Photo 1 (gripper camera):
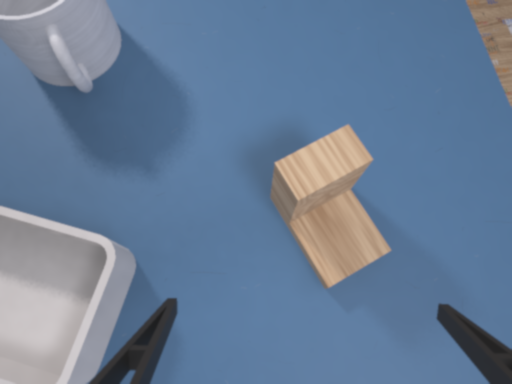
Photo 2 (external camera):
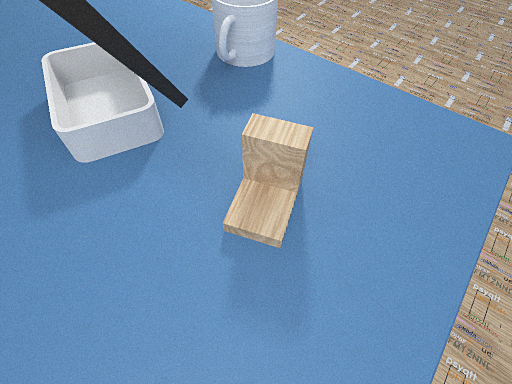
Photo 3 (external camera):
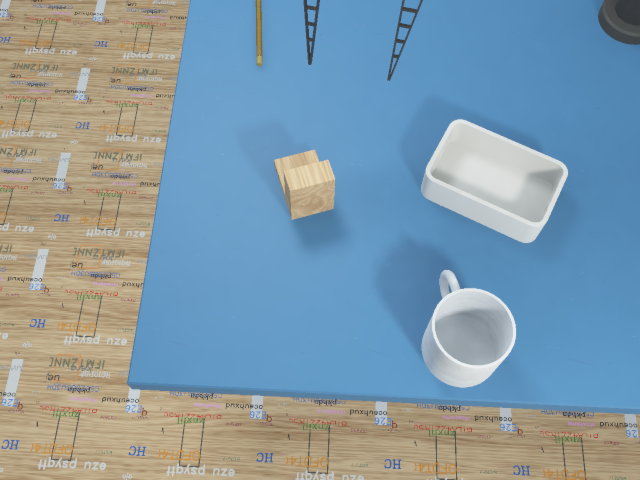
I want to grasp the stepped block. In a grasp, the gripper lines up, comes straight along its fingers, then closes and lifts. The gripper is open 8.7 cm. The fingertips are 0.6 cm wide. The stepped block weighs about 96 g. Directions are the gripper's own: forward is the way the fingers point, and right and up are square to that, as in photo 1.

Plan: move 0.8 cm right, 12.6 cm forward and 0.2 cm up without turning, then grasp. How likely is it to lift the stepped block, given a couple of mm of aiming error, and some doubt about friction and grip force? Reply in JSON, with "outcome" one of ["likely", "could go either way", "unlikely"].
{"outcome": "unlikely"}

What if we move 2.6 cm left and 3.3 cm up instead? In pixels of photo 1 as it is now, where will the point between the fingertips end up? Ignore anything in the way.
[229, 212]

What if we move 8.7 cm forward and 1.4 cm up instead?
[289, 204]
